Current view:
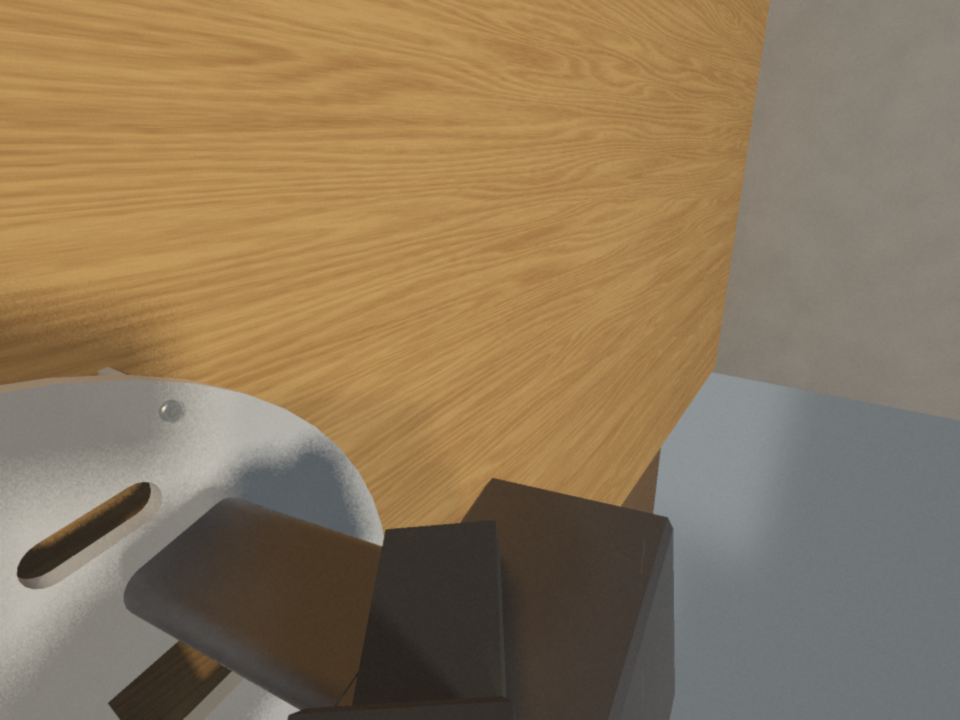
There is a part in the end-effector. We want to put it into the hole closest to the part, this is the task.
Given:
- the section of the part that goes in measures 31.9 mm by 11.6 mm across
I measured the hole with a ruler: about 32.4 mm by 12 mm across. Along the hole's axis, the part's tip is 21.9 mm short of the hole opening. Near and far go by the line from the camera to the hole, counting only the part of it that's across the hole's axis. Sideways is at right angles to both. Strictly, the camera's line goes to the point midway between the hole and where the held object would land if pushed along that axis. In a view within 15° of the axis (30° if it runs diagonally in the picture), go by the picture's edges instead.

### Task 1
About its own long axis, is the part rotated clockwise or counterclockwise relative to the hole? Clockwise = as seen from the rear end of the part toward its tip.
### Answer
Counterclockwise

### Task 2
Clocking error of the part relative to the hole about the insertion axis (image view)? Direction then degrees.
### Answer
CCW 2 deg

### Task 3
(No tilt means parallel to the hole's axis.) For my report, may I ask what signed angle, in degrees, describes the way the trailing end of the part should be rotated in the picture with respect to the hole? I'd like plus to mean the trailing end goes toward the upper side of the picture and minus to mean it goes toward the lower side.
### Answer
-6°

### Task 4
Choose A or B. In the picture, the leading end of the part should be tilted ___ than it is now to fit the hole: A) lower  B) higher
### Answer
B

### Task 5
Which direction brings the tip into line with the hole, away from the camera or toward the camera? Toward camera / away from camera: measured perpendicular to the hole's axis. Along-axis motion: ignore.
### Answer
Toward

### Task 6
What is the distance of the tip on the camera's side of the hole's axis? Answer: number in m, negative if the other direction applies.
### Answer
-0.0063

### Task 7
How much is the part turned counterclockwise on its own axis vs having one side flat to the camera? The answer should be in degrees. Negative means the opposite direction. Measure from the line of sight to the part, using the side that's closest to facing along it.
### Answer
-25

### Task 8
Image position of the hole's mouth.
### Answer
(96, 532)

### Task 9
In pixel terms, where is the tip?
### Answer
(187, 550)

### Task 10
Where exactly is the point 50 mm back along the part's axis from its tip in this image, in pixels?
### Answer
(348, 620)

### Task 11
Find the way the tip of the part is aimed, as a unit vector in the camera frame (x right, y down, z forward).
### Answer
[-0.87, -0.09, 0.49]

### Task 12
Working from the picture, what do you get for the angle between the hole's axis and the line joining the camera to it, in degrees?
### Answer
34 degrees

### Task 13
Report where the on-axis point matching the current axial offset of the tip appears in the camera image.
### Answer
(142, 568)

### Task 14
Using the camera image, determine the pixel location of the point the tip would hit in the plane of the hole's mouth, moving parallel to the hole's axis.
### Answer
(140, 518)
